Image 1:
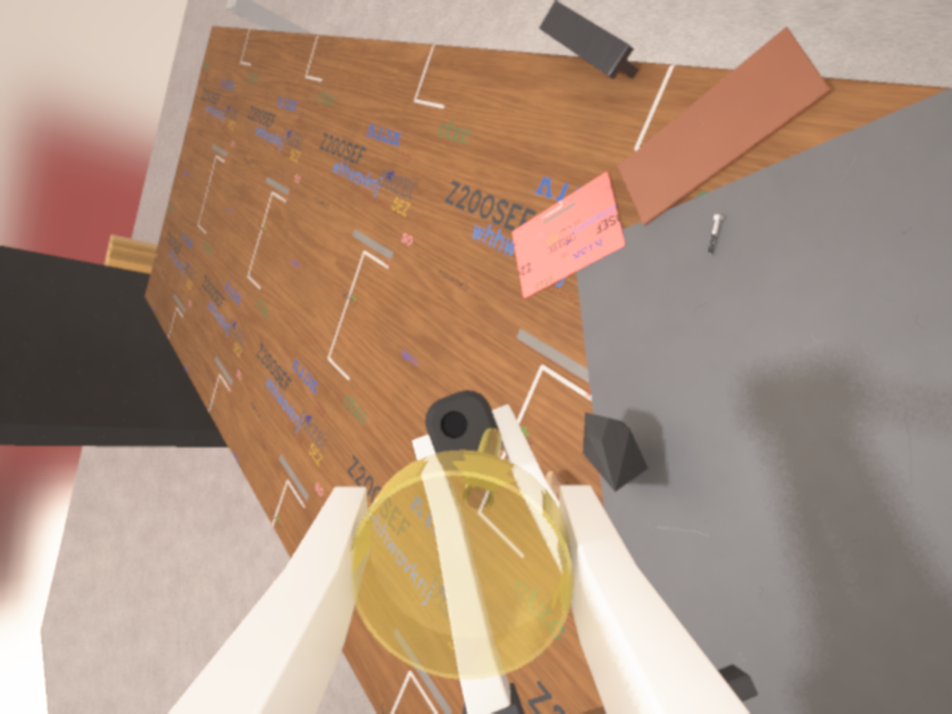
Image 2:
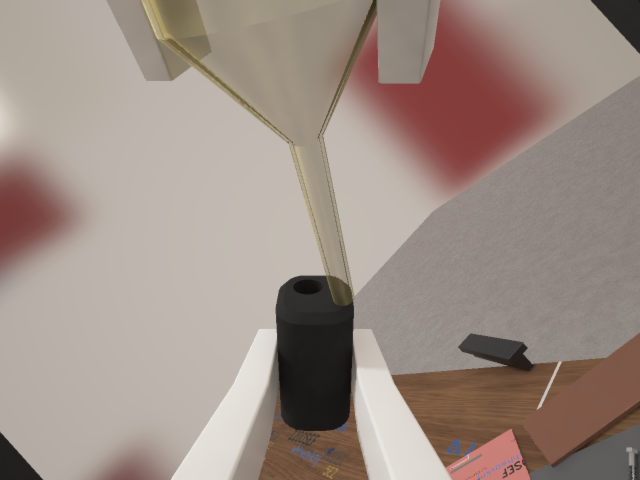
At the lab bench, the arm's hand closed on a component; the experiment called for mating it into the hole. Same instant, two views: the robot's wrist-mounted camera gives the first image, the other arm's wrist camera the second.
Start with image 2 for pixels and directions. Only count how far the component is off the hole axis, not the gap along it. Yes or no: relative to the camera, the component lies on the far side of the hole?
No

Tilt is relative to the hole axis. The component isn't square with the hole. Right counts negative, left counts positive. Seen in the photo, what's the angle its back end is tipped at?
12°

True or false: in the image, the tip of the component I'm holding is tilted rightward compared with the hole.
True

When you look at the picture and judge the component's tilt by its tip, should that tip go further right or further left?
The tip should go further left.

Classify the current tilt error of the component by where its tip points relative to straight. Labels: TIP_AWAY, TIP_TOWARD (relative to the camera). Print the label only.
TIP_AWAY

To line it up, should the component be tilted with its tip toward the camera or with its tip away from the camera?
Tilt it 13° with its tip toward the camera.

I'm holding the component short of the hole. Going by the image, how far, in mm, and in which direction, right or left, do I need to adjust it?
9.5 mm, left
